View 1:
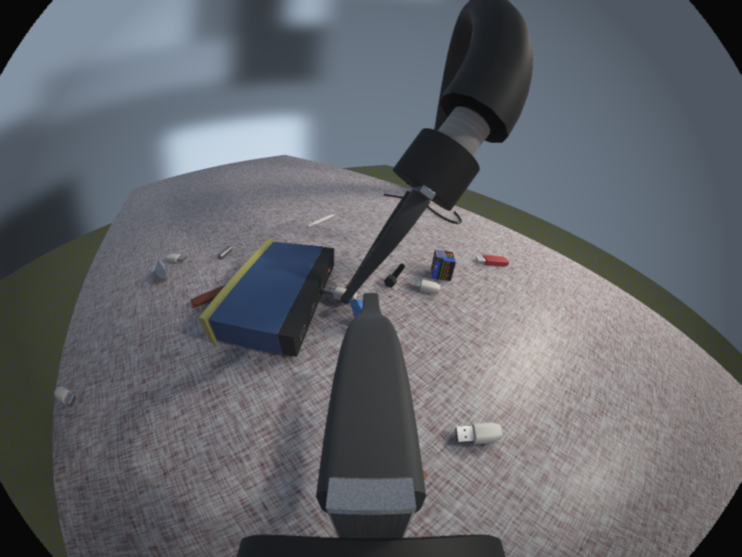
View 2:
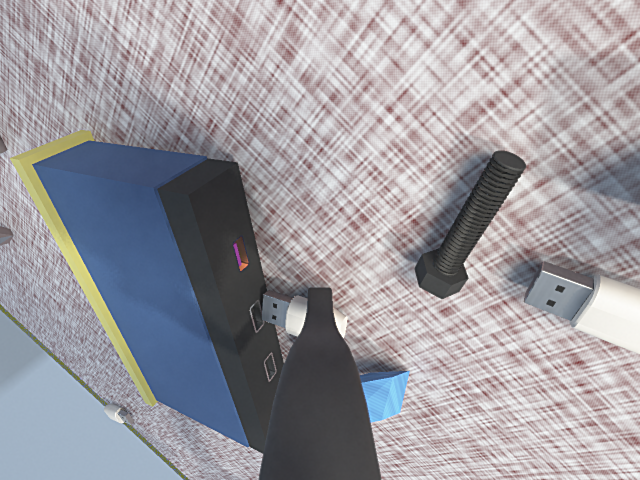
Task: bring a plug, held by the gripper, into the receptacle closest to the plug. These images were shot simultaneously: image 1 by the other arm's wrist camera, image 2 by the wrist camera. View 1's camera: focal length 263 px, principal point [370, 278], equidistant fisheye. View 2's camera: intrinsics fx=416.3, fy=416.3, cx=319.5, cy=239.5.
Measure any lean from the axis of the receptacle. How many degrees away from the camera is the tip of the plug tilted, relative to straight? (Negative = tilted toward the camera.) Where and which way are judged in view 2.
-7.1°
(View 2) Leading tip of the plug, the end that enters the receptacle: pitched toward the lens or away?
Toward the lens
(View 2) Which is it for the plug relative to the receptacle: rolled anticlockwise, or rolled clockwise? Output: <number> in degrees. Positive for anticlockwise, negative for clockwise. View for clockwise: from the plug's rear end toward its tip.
-16.0
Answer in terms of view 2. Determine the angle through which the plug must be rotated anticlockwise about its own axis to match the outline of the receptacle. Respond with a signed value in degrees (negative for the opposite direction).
16.0
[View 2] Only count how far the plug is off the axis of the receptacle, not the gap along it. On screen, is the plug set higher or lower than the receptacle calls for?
higher
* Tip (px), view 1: [324, 289]
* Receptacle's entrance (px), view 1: [321, 289]
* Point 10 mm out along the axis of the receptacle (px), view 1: [330, 290]
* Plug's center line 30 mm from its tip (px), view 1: [352, 296]
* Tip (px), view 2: [265, 304]
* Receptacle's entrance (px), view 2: [257, 316]
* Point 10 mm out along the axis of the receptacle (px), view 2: [277, 323]
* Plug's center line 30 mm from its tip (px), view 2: [333, 328]
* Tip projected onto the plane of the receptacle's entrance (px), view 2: [260, 303]
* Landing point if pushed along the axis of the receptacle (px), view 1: [322, 289]
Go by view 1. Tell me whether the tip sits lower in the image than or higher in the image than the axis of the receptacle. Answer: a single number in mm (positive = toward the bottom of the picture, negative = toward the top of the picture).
0.2
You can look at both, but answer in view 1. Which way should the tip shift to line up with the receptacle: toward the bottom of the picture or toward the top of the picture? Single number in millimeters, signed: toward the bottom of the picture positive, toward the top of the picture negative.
-0.2
